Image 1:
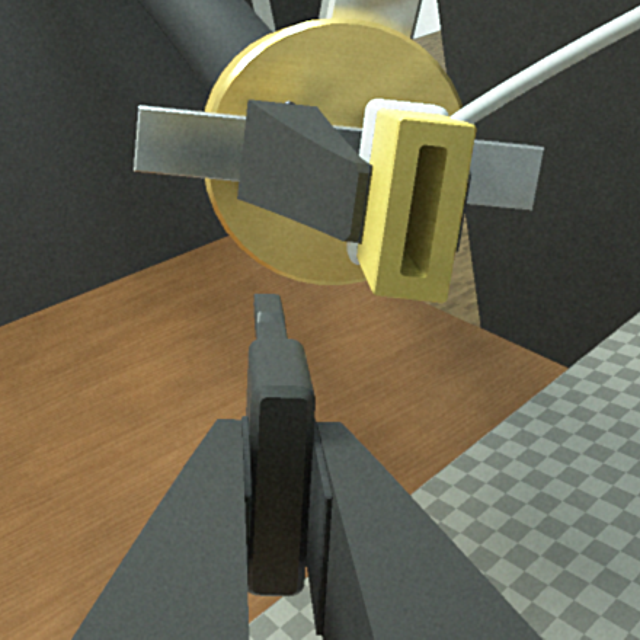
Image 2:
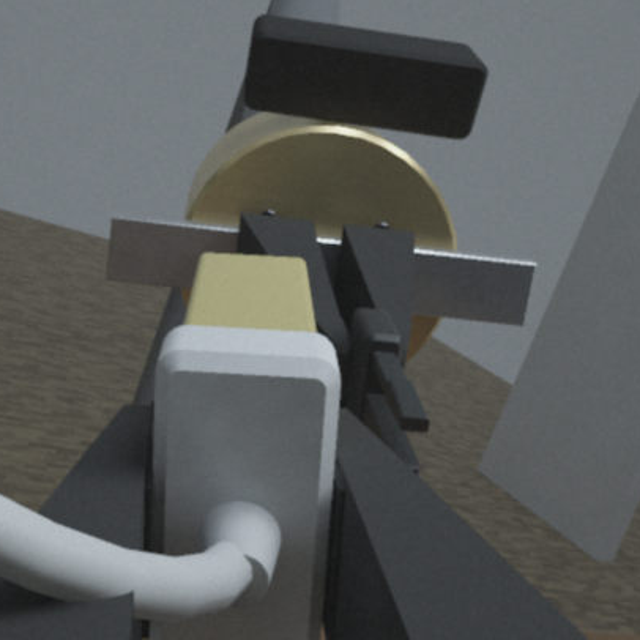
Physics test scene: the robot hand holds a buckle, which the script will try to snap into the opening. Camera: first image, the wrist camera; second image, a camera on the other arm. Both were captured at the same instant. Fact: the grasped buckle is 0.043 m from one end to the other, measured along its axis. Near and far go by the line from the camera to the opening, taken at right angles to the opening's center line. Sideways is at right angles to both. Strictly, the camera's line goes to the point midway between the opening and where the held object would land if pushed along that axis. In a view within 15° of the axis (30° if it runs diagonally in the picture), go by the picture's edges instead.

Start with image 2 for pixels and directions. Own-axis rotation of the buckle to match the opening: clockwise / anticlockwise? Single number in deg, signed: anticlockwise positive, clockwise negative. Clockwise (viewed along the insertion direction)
-4
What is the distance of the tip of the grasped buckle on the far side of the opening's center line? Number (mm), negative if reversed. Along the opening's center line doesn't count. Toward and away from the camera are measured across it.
30
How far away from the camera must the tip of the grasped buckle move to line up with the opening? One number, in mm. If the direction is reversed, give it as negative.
-30
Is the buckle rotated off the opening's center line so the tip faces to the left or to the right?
Right
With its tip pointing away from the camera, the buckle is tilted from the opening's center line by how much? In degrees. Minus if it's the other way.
-1
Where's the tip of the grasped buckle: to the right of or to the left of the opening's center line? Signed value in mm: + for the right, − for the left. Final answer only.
21
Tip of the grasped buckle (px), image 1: (264, 354)
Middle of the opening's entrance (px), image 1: (423, 212)
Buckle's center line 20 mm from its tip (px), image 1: (270, 408)
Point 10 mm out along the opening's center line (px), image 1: (434, 223)
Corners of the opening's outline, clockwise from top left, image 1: (419, 144), (448, 147), (426, 278), (399, 275)
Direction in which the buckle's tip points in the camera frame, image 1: [0.00, -0.24, 0.97]
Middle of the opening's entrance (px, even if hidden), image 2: (246, 371)
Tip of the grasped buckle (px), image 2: (405, 479)
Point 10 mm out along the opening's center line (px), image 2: (248, 342)
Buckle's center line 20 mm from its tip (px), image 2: (381, 420)
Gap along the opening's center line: 16 mm
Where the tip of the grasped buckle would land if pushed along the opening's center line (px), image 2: (423, 542)
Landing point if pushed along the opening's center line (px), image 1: (265, 323)
